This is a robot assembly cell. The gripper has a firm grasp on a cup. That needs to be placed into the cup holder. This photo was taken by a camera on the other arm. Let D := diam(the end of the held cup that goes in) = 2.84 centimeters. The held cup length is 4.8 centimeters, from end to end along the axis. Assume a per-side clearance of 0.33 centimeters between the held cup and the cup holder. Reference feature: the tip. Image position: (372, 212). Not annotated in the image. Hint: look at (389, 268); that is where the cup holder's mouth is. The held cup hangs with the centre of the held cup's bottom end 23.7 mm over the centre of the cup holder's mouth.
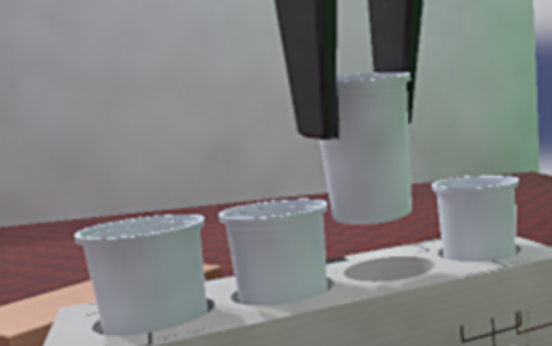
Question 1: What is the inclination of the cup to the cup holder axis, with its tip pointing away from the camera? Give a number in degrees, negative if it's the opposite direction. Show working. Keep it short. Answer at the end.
If it were straight, the cup would be seen about 80° from end-on
It's seen about 74° from end-on
Its back end leans 80 - 74 = 6° toward the camera, so its tip points away from the camera
Answer: 6
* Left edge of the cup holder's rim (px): (343, 272)
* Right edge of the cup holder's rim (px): (434, 263)
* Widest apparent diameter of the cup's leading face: 79 px
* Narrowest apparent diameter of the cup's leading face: 22 px
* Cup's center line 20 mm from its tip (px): (366, 158)
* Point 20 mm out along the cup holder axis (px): (385, 217)
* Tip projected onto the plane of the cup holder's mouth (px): (378, 274)
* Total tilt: 6 degrees
